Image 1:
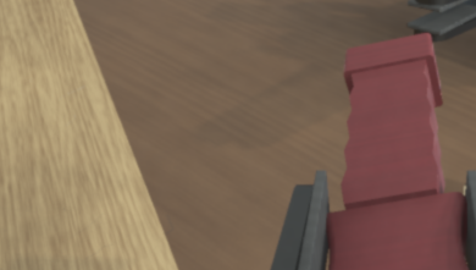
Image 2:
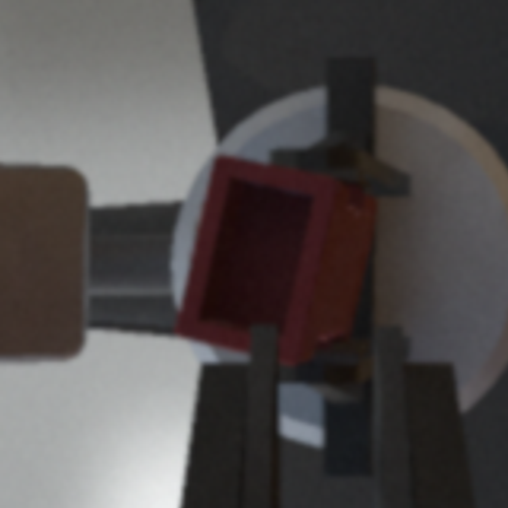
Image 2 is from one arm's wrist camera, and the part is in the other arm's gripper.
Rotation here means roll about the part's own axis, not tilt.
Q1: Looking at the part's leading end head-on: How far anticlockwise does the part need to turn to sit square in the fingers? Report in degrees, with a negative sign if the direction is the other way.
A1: 12
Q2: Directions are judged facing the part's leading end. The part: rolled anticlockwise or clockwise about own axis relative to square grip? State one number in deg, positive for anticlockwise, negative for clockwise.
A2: -12
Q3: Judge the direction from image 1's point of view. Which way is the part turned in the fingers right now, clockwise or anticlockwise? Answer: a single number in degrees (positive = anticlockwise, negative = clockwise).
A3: 12
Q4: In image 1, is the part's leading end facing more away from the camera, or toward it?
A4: away
